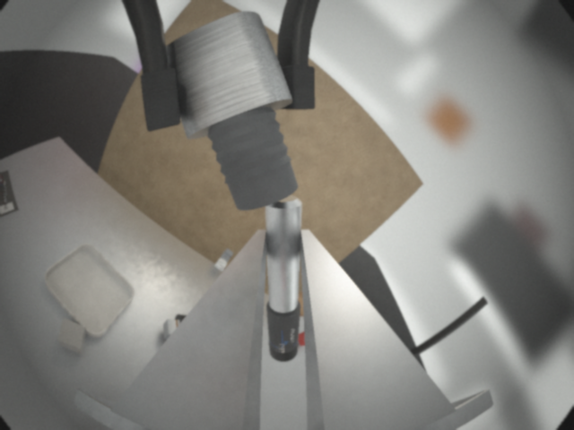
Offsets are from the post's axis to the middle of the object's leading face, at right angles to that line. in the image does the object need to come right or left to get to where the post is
right
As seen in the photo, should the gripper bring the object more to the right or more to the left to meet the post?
It should bring it more to the right.
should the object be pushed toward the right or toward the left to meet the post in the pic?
toward the right
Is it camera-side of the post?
Yes.
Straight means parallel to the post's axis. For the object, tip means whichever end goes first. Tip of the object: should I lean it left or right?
Left.
